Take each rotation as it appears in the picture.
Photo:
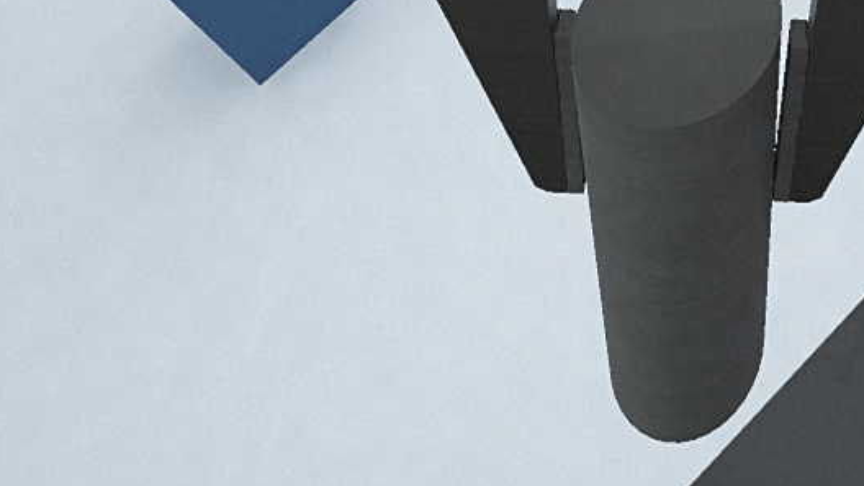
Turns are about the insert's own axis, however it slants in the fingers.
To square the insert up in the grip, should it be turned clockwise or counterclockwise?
counterclockwise
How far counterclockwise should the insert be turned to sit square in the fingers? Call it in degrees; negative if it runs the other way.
8
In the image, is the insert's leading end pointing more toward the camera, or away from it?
away
